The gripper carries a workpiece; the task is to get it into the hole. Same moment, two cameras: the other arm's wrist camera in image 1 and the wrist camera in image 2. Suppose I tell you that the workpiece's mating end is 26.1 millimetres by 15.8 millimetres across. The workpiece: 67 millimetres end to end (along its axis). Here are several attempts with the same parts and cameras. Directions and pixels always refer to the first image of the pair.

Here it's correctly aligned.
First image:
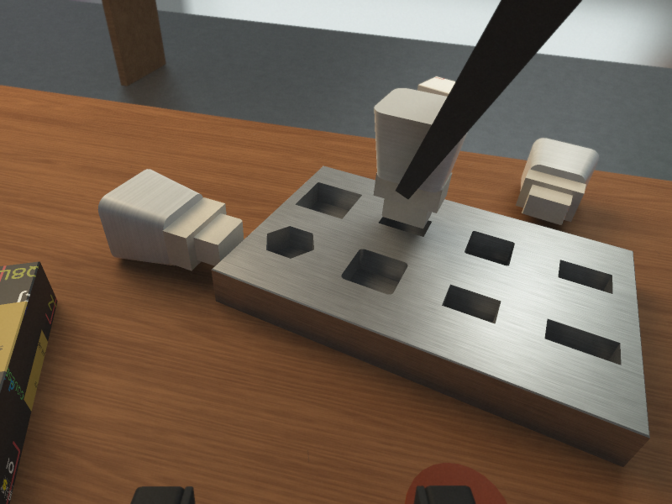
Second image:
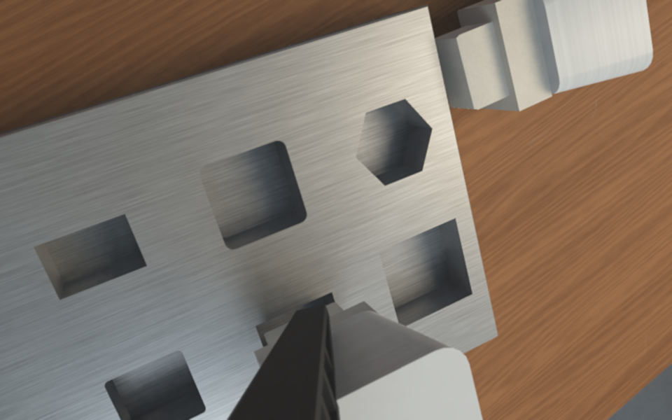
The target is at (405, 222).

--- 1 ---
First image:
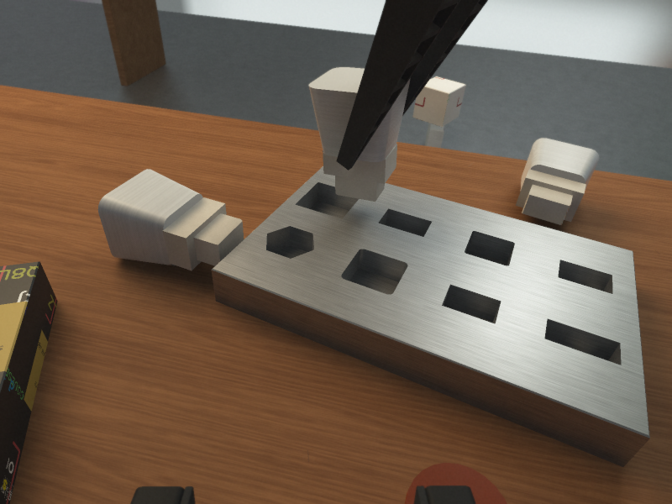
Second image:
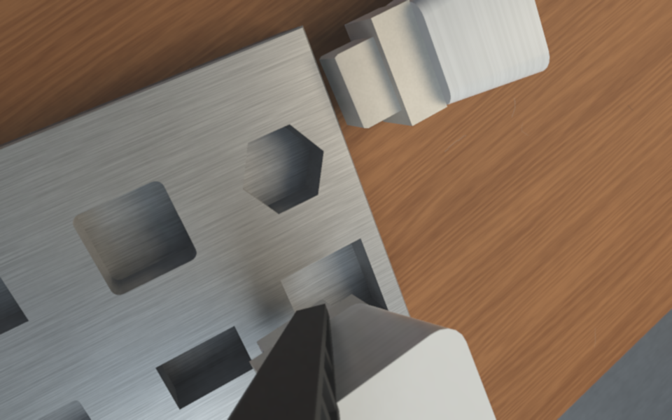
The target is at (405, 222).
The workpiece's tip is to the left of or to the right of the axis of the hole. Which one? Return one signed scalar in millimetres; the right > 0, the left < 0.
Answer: -30.0
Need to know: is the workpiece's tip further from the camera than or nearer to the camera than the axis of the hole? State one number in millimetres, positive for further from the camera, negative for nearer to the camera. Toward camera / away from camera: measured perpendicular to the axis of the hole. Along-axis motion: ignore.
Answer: 9.2
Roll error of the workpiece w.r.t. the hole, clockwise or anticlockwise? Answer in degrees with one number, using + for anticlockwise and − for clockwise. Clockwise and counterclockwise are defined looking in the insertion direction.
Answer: 2.2
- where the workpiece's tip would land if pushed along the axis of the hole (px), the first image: (358, 207)
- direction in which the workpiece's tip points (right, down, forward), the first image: [0.03, 0.80, 0.59]

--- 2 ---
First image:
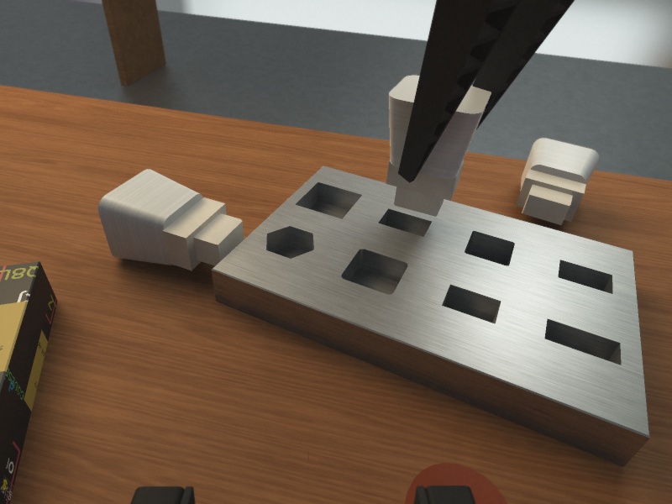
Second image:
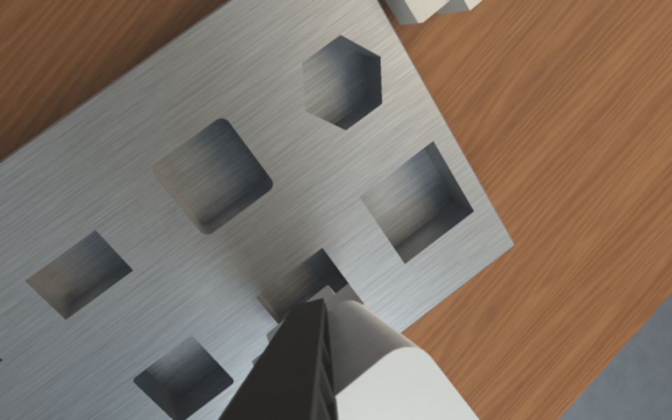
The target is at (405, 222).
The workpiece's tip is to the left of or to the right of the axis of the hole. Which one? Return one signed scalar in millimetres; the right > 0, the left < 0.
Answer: 5.6
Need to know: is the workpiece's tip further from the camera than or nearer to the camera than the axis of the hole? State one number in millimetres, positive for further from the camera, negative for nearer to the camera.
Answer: 5.0
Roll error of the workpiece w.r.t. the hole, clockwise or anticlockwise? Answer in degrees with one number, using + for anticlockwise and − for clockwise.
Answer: 1.8
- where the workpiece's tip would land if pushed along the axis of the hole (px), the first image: (415, 219)
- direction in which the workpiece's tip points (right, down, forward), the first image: [-0.06, 0.78, 0.62]

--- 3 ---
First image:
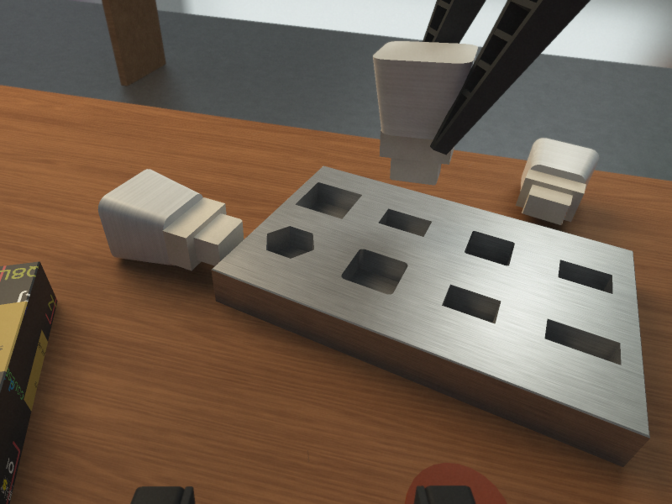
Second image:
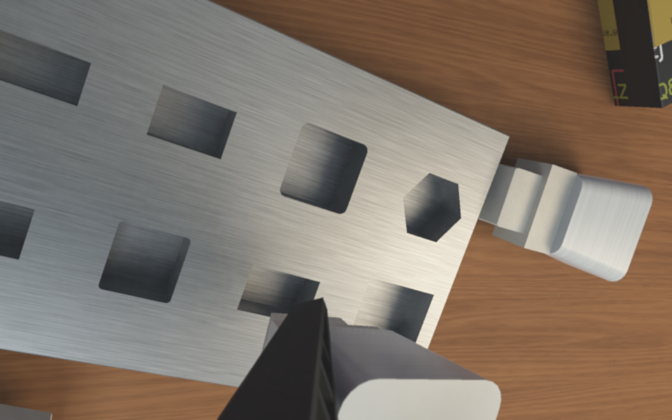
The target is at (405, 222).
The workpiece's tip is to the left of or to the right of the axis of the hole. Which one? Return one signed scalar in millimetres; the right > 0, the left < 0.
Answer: 0.7
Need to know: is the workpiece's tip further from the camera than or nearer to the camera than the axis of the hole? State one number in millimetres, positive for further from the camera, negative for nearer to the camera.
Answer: 3.6
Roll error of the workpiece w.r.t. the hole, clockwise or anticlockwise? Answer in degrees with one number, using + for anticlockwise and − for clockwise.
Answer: 6.4
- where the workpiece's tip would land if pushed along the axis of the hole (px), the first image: (407, 219)
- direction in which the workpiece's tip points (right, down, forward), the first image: [0.02, 0.81, 0.58]

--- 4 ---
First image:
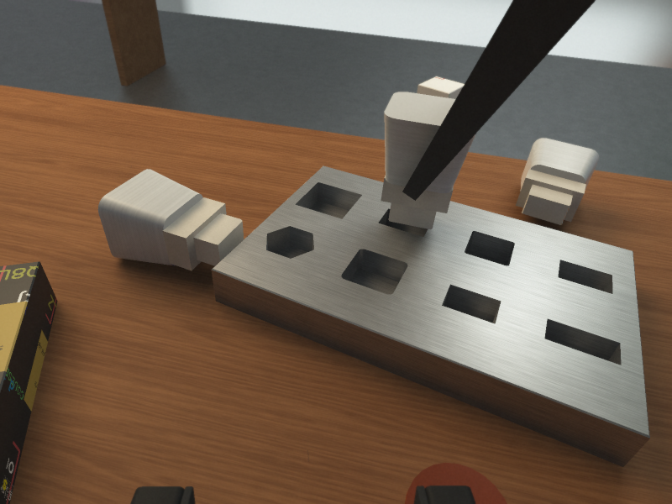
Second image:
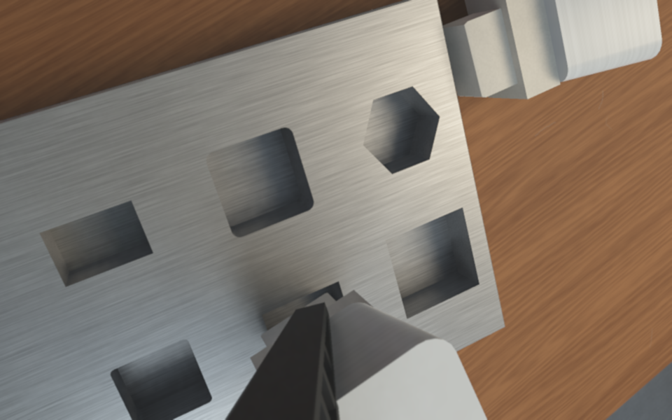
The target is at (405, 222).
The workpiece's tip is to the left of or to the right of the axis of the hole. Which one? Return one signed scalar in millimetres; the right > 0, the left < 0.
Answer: 3.3
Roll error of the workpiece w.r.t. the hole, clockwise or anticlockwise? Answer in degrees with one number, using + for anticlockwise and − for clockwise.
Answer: 10.0
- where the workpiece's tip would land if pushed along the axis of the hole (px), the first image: (410, 222)
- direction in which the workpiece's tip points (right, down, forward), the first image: [-0.06, 0.79, 0.61]
